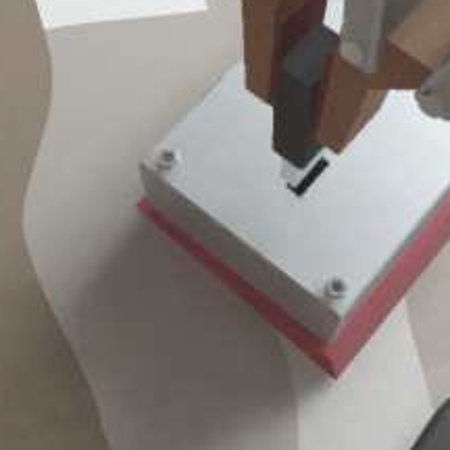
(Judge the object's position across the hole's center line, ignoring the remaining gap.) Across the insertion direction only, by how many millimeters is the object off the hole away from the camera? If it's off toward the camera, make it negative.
-3.0 mm
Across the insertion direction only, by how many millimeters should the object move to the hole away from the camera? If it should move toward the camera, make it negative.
+3.0 mm
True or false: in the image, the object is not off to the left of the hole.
False
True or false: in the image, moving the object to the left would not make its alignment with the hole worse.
False
